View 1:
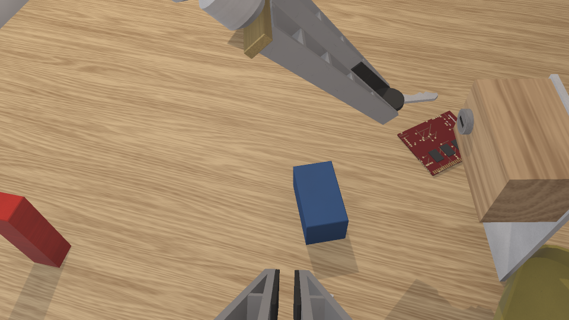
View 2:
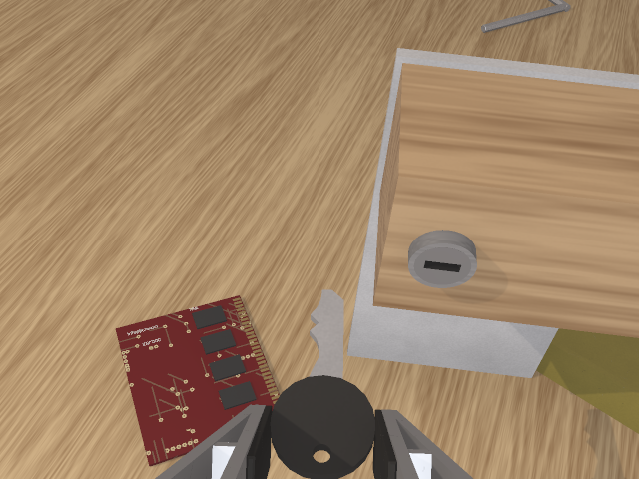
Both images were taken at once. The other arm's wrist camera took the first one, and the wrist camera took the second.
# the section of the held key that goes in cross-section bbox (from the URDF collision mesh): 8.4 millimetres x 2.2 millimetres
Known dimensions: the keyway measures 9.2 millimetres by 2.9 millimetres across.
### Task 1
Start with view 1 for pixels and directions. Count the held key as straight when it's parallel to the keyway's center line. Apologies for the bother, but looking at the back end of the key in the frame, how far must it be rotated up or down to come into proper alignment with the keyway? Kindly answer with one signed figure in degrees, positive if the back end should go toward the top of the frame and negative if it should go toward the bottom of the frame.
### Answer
+5.0°
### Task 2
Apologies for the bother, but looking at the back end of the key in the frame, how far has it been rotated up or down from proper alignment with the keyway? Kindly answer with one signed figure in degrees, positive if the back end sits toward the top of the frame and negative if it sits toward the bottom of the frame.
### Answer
-5.0°
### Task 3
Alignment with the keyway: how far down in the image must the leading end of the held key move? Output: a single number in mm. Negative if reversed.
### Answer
18.5
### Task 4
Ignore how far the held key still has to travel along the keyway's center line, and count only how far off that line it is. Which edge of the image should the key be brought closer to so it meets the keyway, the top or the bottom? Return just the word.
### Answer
bottom
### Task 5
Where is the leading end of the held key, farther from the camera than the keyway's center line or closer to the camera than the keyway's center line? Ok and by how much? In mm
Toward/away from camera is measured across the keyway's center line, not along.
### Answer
21.8 mm farther
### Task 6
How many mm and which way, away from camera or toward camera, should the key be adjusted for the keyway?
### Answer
21.8 mm toward the camera.
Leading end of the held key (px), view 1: [437, 95]
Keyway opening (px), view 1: [461, 121]
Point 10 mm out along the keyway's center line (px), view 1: [446, 121]
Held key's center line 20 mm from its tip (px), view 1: [409, 97]
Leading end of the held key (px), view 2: [327, 292]
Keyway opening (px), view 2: [442, 266]
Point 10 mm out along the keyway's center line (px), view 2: [443, 297]
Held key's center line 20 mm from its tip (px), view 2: [324, 363]
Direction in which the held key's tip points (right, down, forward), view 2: [0.03, -0.76, 0.64]
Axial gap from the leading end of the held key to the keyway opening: 9.8 mm
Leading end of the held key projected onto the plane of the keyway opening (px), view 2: [330, 263]
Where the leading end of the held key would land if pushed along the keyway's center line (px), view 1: [451, 94]
